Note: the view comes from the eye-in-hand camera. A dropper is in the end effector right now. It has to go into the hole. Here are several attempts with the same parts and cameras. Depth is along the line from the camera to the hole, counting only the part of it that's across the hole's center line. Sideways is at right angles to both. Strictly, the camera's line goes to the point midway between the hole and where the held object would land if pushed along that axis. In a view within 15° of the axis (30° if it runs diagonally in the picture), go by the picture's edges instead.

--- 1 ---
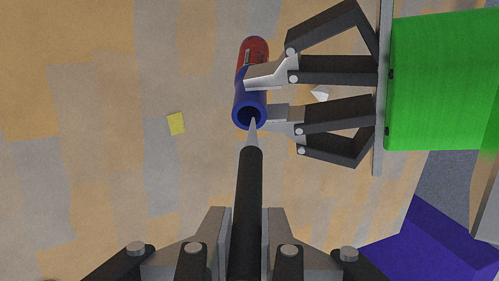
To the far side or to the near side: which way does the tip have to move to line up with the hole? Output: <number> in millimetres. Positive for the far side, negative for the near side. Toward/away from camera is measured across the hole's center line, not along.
5.1

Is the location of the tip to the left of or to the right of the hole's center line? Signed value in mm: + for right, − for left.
2.4

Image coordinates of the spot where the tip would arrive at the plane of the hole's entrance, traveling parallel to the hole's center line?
(253, 108)

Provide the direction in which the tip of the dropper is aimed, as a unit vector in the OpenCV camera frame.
[0.04, -0.58, 0.81]

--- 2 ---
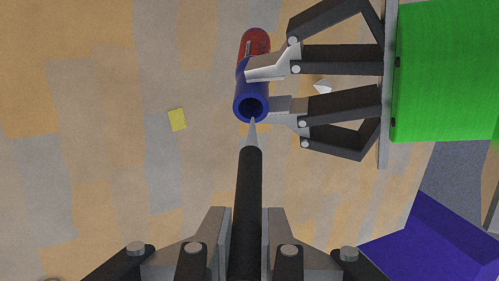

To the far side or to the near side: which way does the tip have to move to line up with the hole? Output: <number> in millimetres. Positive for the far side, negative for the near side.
-0.9

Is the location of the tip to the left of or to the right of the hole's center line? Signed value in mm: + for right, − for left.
1.4

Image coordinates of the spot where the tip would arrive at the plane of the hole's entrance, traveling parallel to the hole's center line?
(253, 110)

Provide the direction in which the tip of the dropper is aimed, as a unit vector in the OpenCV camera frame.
[0.03, -0.58, 0.81]

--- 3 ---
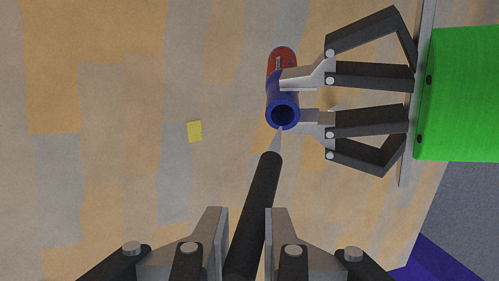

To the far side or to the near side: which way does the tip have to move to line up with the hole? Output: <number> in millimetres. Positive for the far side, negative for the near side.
0.1

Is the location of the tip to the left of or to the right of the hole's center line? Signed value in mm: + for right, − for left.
-1.0

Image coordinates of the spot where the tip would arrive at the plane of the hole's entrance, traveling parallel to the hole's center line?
(280, 115)

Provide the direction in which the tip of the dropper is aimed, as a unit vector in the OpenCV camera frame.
[0.22, -0.51, 0.83]

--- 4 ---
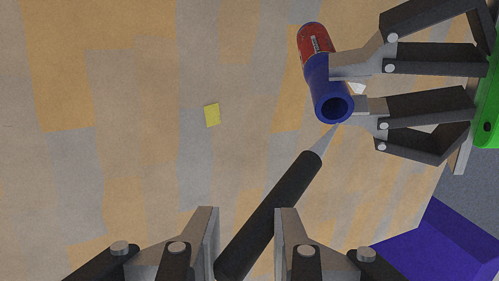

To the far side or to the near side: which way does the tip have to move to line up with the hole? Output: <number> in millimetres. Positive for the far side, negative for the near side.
-1.7

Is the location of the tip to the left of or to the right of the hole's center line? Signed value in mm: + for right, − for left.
-0.6

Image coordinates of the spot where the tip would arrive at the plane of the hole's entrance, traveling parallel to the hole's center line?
(334, 111)

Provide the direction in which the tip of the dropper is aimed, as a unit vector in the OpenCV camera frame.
[0.55, -0.53, 0.64]

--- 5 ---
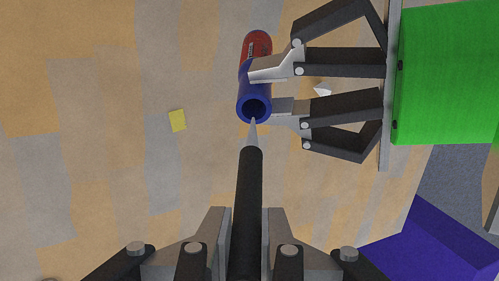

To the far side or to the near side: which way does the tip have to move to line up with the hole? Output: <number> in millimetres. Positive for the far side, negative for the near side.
0.0

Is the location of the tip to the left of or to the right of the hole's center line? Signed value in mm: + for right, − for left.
0.0

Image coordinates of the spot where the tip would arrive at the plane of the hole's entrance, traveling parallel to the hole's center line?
(253, 109)

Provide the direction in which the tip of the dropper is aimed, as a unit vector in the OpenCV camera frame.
[0.04, -0.58, 0.81]

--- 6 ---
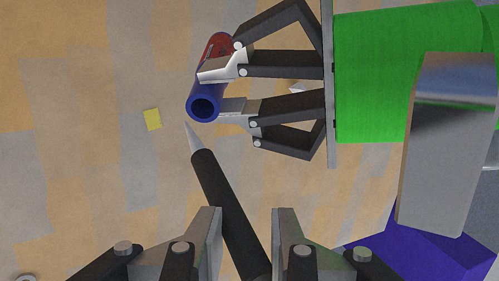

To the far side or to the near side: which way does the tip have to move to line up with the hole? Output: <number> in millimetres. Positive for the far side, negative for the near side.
3.3

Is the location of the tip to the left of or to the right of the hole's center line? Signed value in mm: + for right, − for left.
-6.5

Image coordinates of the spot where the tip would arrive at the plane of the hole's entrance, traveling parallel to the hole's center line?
(193, 100)

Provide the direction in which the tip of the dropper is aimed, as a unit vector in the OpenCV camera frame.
[-0.39, -0.55, 0.74]

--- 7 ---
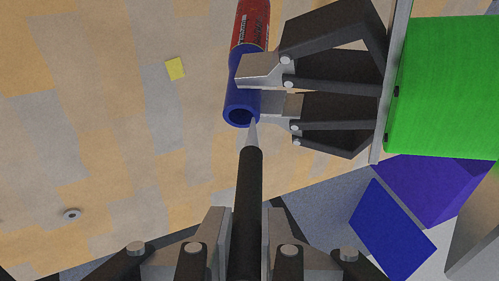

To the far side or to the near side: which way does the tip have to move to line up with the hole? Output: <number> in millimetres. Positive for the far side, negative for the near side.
0.8

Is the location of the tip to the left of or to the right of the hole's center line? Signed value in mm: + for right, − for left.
6.5

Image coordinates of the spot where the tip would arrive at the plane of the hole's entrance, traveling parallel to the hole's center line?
(253, 117)

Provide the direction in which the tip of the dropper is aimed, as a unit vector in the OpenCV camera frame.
[0.04, -0.58, 0.81]

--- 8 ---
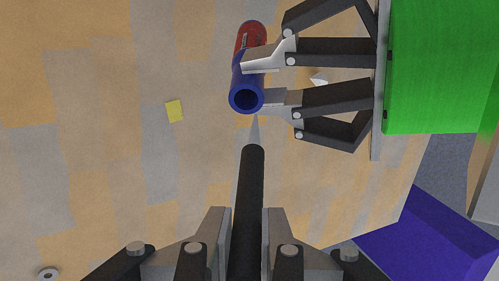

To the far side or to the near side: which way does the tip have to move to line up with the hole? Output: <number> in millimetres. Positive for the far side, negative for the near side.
-0.7

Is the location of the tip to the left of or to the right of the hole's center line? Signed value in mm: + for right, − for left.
5.8

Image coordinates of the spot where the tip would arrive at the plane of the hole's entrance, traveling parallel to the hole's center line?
(256, 101)

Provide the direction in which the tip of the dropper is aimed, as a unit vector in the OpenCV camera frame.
[0.05, -0.60, 0.80]
